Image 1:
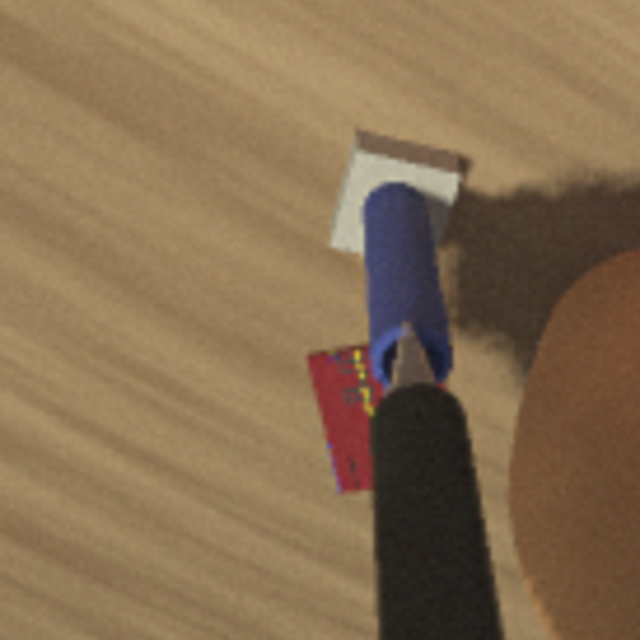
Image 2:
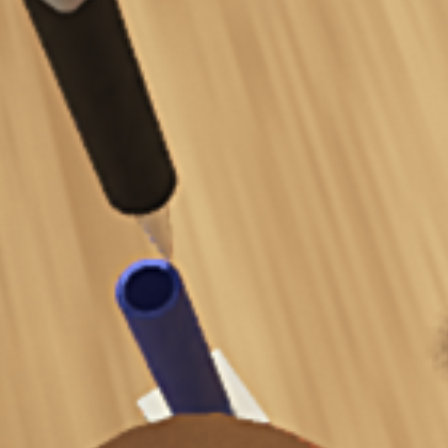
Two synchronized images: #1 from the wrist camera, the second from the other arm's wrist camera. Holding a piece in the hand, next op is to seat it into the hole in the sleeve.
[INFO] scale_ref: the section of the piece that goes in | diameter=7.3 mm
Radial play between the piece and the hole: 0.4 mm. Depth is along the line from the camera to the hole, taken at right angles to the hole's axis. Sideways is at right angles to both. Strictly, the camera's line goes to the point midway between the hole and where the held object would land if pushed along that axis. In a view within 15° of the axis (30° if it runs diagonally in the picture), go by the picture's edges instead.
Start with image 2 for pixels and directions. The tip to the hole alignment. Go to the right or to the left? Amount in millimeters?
4.8 mm left

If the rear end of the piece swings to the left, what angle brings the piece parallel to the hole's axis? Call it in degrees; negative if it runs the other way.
0

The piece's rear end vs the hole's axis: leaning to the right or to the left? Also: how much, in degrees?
0°

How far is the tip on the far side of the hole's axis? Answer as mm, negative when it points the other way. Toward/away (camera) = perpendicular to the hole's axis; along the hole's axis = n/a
+3.2

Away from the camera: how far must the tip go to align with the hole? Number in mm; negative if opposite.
-3.2

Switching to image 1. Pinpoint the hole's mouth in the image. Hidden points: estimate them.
(412, 362)

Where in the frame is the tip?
(407, 328)

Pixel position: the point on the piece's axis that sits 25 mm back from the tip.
(419, 437)

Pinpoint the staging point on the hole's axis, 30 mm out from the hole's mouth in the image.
(427, 499)

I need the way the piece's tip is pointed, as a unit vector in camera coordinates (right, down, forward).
[0.00, -0.25, 0.97]

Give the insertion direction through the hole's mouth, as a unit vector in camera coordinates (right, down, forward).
[0.00, -0.25, 0.97]

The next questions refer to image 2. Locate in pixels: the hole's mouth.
(148, 288)

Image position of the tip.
(168, 256)

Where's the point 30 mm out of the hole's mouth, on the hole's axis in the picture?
(107, 192)

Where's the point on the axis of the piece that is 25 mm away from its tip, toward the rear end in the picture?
(137, 175)

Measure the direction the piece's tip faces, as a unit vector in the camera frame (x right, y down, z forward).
[0.01, 0.32, 0.95]

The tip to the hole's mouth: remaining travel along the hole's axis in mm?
1.2 mm

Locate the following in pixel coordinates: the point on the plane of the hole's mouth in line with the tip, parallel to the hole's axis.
(170, 259)

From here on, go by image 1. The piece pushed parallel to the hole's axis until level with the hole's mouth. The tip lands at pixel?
(406, 323)

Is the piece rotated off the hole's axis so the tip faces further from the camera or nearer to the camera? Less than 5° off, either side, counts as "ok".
ok
